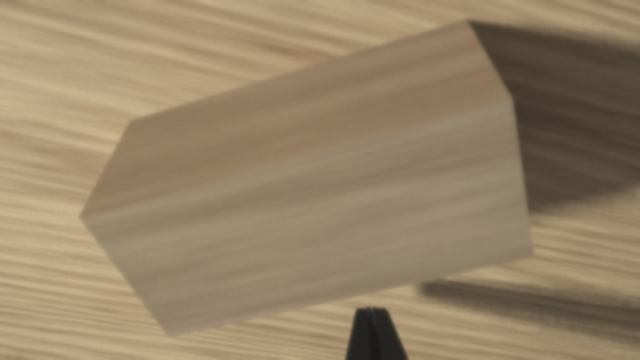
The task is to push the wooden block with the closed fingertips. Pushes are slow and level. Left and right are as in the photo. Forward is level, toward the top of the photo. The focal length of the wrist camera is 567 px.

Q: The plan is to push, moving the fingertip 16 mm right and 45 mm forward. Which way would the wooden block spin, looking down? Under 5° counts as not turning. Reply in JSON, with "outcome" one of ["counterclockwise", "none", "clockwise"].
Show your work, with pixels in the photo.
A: The push goes from (370, 315) to (476, 142).
In the photo, it goes mostly up.
The center of mass is at (313, 182). Projected to the push's height, it's at (313, 171).
The push's line passes right of the center of mass.
Pushing up, right of the center of mass, turns it counterclockwise.
Answer: {"outcome": "counterclockwise"}
